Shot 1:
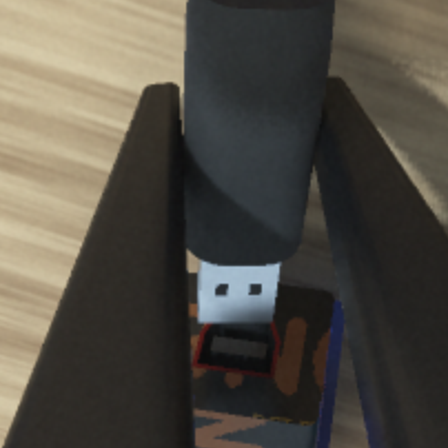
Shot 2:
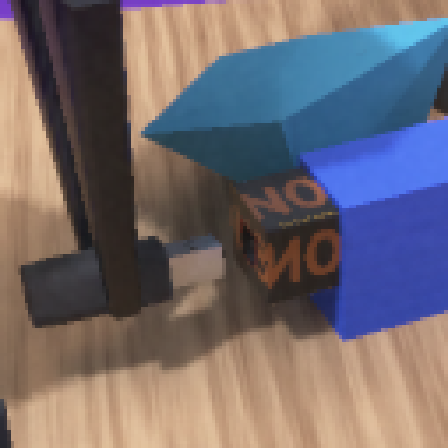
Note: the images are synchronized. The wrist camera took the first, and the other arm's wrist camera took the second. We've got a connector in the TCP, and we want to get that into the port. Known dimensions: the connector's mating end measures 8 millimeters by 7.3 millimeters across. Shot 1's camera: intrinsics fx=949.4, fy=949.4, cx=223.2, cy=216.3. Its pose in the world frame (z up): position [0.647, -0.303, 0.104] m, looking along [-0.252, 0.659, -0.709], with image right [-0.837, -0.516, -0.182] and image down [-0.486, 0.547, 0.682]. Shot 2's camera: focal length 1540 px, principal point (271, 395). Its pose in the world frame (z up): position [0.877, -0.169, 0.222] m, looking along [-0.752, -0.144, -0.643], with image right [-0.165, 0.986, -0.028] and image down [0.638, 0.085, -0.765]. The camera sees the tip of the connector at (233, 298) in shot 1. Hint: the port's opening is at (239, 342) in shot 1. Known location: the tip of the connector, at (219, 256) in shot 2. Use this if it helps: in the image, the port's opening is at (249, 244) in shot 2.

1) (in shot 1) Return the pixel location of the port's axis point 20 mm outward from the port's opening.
(239, 218)

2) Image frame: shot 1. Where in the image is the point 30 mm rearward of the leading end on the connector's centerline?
(252, 80)

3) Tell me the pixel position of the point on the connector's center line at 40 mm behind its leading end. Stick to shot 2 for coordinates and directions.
(33, 295)

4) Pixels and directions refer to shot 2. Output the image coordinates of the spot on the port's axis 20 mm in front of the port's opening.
(160, 267)

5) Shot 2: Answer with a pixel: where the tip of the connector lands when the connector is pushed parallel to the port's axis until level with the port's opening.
(250, 248)

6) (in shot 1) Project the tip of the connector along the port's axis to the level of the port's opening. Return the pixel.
(233, 338)

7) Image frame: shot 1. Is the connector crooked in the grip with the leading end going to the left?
Yes

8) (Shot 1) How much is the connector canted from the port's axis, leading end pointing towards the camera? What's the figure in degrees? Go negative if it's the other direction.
-1

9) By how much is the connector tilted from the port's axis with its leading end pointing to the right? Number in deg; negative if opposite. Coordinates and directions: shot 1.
-3

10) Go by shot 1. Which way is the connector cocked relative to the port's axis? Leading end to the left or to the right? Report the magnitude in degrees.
Left, 3°

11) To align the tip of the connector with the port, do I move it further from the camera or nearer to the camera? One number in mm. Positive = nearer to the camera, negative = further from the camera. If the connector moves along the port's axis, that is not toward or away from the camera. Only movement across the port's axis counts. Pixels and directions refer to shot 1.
0.6

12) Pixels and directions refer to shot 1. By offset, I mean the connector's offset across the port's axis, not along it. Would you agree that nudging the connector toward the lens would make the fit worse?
No

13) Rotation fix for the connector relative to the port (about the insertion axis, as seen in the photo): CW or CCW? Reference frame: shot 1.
CW

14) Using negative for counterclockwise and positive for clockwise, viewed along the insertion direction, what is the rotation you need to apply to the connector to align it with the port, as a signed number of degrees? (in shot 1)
+14°
